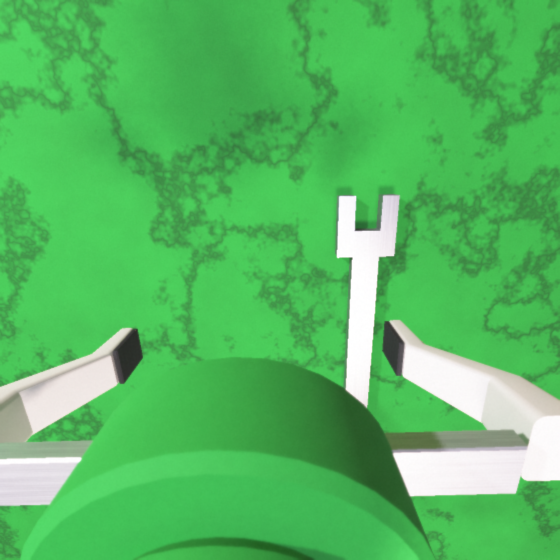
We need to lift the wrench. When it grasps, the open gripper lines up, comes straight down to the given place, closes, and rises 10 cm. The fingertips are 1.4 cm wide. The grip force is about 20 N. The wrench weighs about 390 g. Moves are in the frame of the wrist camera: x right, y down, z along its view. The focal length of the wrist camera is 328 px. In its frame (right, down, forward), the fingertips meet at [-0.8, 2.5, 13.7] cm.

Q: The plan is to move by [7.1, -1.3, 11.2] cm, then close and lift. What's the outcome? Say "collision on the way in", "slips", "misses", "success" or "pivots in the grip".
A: success
